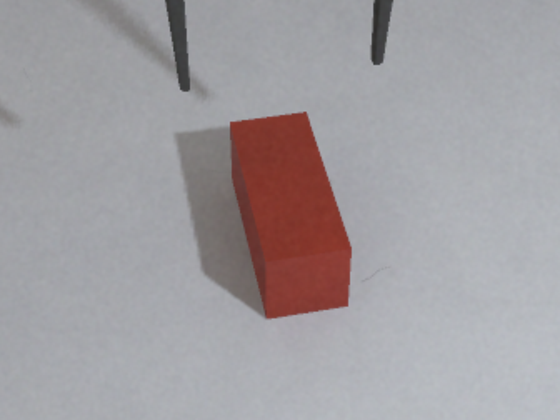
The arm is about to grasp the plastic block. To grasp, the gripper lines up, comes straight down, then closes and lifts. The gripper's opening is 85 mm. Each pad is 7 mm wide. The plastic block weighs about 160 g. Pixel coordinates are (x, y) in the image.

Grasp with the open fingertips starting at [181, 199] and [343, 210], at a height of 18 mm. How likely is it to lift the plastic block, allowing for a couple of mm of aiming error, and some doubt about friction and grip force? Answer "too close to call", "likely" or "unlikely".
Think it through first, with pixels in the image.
Way in: clear.
The fingers overlap it by 25 mm from their tips.
Width at the pads: 45 mm
Once gripped, the pads press on it about 20° from head-on.
Weight: about 160 g
Center of mass: [287, 211], 7 mm horizontally from the middle of where it's gripped
The pads can hold that.
Answer: likely
